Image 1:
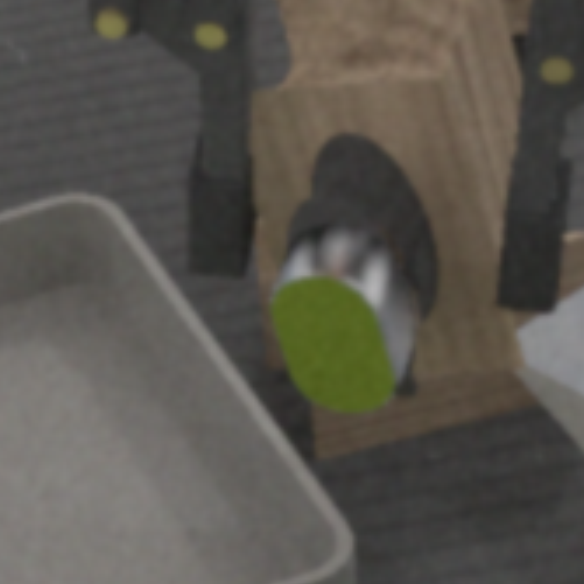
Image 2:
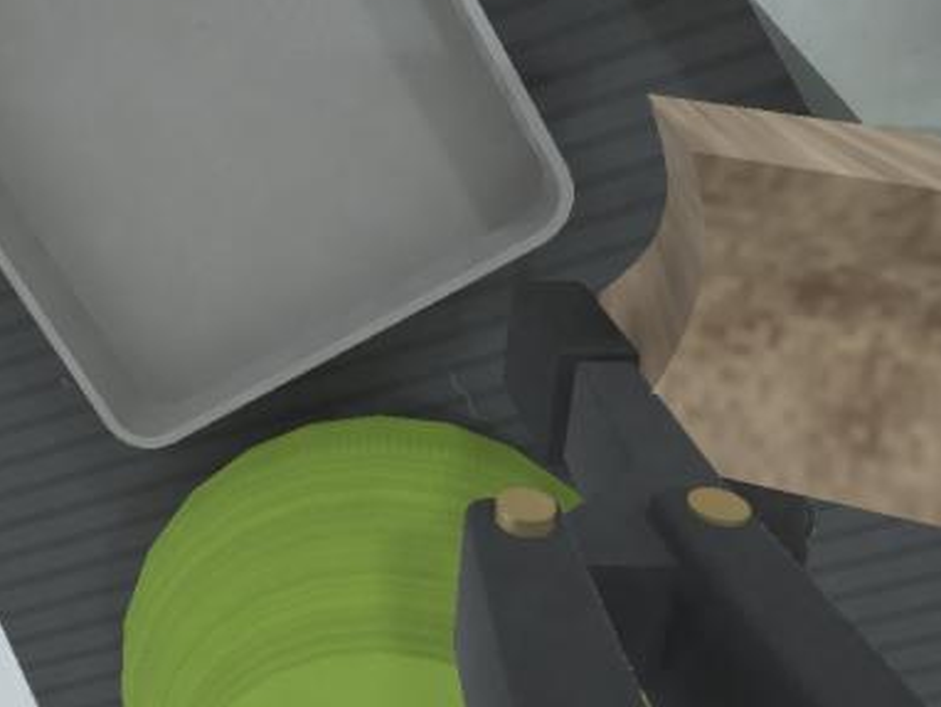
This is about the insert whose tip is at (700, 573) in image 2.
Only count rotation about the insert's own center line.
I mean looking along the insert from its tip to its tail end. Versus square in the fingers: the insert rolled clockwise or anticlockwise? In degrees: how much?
17 degrees anticlockwise
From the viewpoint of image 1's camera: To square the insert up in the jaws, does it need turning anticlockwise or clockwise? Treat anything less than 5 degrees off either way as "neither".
clockwise
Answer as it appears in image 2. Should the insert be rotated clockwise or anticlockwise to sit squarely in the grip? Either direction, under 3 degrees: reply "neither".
anticlockwise
